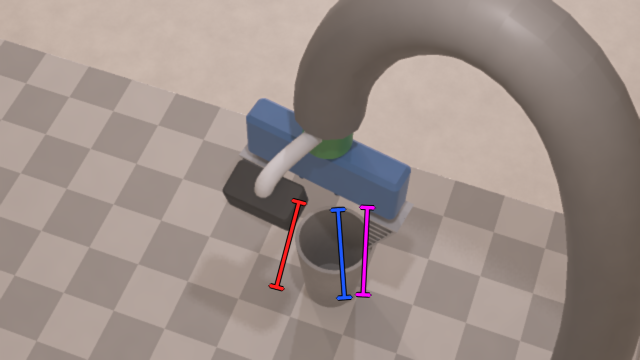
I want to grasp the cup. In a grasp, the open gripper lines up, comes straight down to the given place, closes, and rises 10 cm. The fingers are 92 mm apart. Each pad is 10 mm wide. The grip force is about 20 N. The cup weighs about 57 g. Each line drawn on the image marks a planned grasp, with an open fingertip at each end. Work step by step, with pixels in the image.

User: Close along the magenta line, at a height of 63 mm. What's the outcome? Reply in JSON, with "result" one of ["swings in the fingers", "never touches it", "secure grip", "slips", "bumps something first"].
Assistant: Open fingertips: (363, 294) and (367, 207)
Way in: clear.
The fingers overlap it by 28 mm from their tips.
They meet a corner or a slope.
That's too steep for friction to hold.
Answer: {"result": "slips"}
